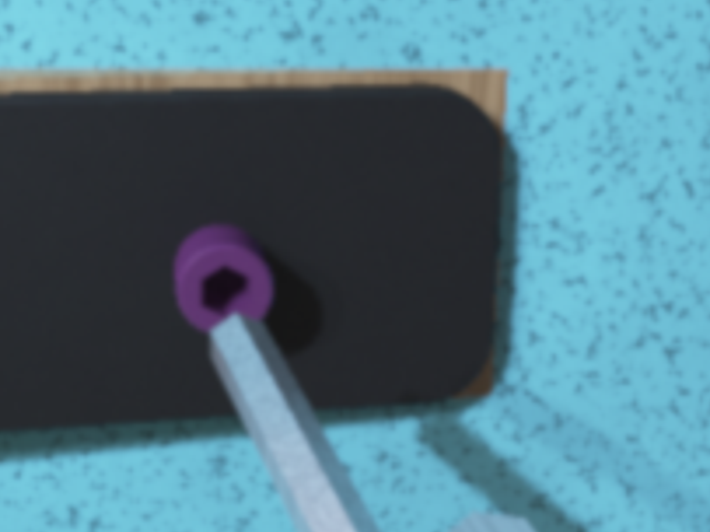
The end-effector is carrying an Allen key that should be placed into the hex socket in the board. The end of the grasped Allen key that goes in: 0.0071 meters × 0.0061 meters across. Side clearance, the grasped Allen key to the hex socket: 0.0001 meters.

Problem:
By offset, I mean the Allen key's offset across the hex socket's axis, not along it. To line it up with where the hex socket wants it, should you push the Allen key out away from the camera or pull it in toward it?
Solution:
Push out

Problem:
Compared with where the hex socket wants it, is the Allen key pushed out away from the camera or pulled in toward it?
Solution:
Pulled in

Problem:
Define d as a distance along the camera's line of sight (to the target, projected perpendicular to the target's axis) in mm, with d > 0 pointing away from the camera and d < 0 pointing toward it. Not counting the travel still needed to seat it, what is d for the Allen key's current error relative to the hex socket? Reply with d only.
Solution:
-1

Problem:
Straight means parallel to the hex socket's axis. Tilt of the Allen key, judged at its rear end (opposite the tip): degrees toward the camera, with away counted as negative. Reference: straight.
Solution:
-12°

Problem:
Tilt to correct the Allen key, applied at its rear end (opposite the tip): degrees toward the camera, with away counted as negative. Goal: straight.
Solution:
12°

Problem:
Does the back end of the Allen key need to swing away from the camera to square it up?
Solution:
No

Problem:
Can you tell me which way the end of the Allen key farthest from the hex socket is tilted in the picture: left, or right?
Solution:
Right

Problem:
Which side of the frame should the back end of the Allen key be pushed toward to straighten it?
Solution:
Left

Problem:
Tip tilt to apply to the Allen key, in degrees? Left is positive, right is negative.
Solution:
-9°
